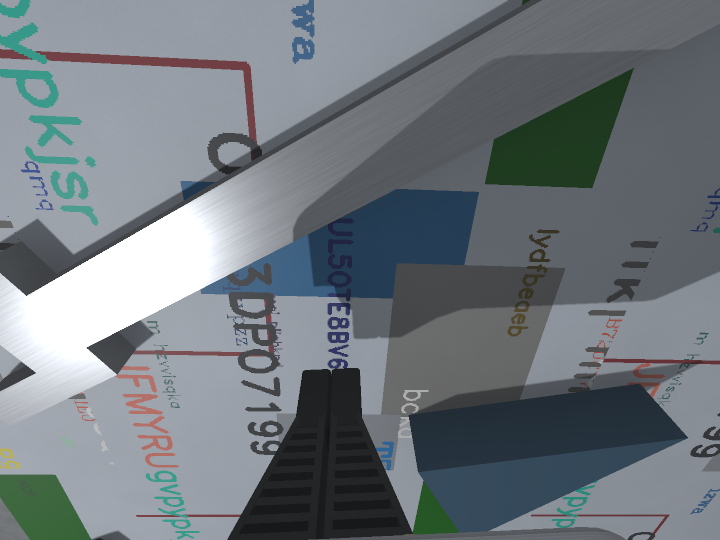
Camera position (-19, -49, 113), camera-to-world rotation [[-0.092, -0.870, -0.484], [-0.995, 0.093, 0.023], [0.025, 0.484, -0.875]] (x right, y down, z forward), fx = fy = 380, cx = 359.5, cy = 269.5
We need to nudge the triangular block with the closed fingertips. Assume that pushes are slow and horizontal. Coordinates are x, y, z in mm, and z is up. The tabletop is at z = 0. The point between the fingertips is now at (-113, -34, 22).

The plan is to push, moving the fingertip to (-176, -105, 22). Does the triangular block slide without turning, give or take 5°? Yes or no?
No
